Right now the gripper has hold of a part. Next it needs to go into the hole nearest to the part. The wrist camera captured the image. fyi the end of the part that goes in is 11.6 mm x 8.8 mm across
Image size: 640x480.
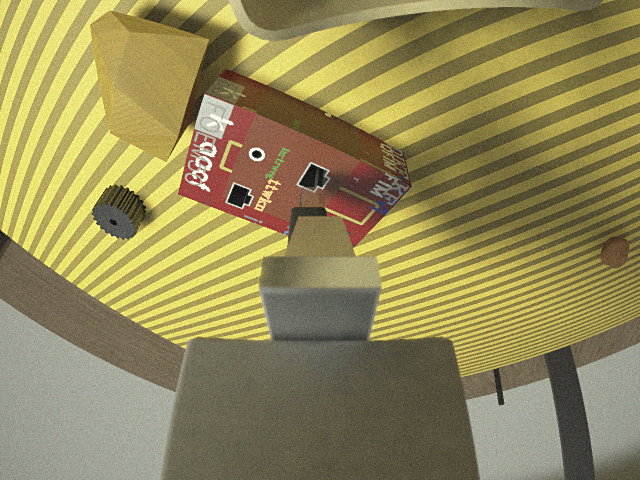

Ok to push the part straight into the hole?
No. Swing the part's rear end 2° left and 6° farther from the camera, pivoting on its tip. Twist it 27° clockwise, as seen from its rear end. Then slide it straight in.
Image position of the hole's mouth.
(312, 177)
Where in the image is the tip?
(310, 199)
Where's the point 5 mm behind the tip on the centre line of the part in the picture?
(309, 207)
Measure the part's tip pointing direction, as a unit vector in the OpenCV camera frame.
[0.00, -0.69, 0.72]
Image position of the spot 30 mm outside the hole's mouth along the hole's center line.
(306, 232)
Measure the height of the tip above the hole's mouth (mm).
13.2 mm
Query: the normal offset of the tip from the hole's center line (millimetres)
0.1 mm
